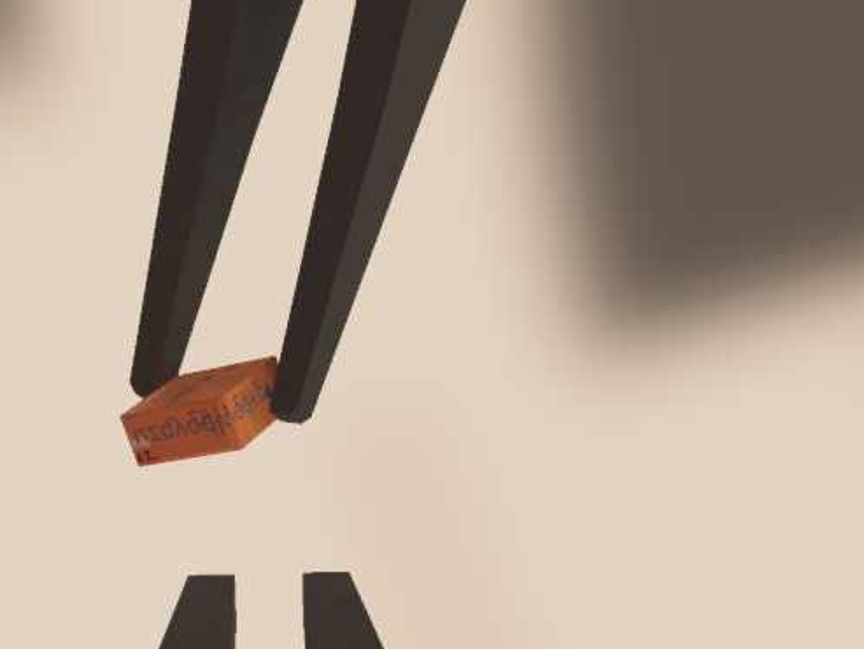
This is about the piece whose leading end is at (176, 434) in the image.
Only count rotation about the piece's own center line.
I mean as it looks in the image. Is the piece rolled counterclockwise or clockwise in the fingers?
Counterclockwise
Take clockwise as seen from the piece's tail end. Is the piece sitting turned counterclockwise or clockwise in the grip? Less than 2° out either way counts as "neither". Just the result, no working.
Clockwise
